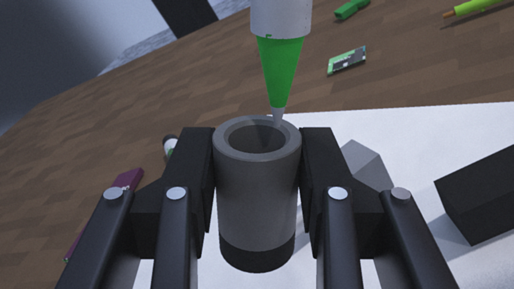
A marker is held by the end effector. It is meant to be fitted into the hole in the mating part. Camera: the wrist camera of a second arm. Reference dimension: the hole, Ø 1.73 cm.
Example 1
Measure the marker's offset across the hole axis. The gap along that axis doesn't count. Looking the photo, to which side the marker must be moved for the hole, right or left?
Left
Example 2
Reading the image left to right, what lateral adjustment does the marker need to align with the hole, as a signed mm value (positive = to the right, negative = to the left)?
-6 mm
